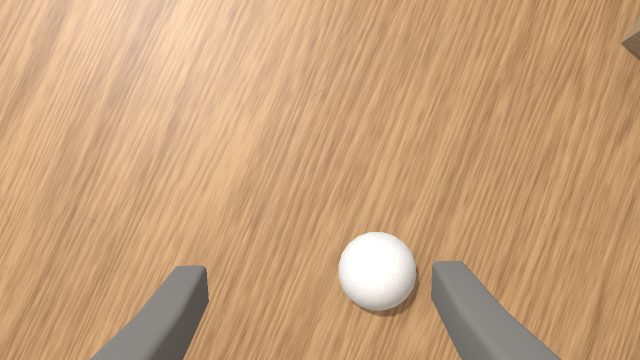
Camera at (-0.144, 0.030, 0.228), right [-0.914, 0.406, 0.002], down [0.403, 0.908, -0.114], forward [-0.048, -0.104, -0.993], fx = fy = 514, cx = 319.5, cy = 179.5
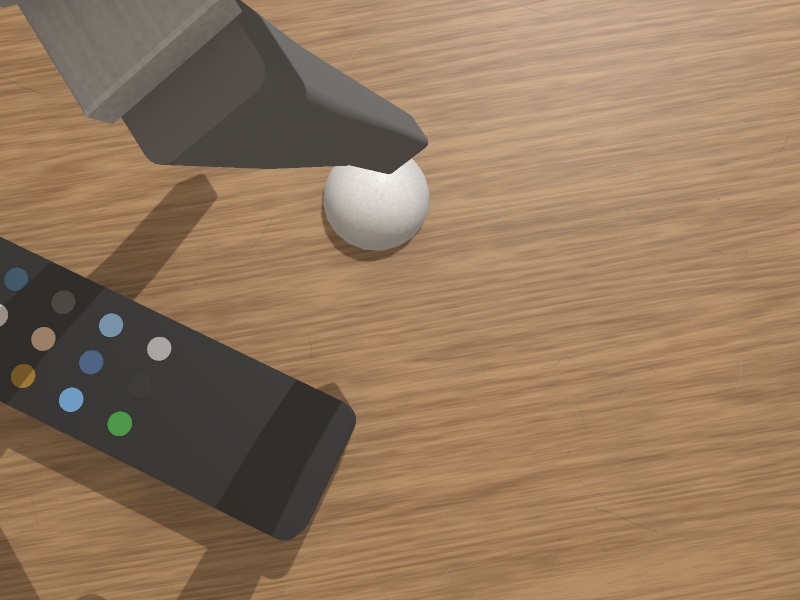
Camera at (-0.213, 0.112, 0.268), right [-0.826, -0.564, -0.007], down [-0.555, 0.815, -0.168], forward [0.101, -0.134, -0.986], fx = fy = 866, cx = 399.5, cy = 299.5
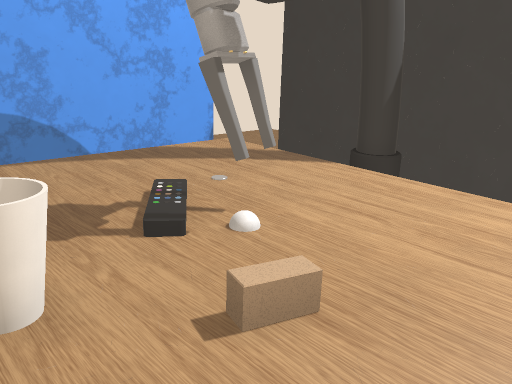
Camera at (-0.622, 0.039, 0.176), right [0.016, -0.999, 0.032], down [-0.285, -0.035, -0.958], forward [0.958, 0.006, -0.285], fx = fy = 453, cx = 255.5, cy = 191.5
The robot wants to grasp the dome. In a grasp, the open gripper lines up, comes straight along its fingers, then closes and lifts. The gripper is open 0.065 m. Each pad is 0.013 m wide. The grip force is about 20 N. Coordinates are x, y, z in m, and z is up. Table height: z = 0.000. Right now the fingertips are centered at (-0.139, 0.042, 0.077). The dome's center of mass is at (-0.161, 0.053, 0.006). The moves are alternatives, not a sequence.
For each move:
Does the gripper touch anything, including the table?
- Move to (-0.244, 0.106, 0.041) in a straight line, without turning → No
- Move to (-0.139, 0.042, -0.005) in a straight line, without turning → Yes
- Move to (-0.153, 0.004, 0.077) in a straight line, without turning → No
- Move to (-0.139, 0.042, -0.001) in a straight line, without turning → Yes
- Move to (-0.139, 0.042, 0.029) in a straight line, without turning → No
